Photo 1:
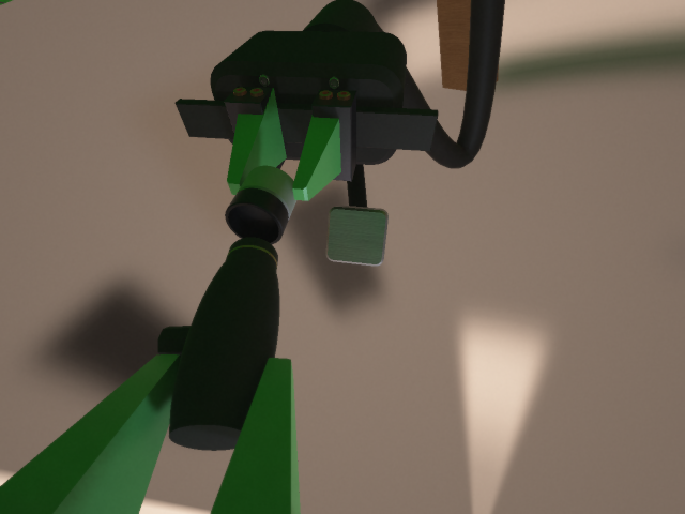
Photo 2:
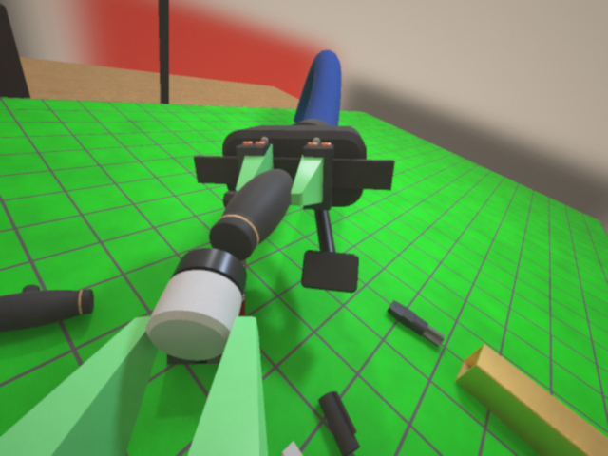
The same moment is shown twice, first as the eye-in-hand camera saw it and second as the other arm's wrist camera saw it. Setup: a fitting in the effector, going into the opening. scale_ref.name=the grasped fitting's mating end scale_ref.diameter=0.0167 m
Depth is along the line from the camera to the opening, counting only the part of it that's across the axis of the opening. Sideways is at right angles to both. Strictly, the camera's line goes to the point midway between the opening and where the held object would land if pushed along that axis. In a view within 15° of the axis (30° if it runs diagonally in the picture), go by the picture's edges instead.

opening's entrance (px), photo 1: (253,225)
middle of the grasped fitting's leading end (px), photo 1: (254,254)
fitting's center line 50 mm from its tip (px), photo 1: (219,402)
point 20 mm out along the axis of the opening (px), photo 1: (232,268)
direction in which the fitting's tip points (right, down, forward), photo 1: [-0.05, -0.68, 0.73]
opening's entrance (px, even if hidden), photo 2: (213,272)
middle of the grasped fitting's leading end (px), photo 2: (230,243)
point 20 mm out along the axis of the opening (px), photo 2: (227,234)
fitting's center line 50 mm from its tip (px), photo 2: (274,189)
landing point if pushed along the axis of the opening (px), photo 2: (222,265)
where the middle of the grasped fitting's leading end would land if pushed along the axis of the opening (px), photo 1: (264,232)
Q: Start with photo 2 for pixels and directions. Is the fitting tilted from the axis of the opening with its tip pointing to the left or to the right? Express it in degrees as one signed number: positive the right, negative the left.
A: -14
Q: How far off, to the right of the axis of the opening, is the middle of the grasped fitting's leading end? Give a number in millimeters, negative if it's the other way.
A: 2
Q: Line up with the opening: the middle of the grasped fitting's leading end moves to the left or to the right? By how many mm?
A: left, 2 mm
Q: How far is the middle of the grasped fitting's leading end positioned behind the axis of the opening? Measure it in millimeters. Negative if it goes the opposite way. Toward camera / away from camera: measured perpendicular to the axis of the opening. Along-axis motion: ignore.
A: -4
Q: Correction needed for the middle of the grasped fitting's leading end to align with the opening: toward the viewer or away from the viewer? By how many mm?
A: away, 4 mm
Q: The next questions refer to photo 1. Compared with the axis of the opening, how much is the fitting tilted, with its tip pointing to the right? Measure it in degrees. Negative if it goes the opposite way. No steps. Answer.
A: -8
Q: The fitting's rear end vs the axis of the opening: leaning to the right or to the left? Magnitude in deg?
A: right, 8°
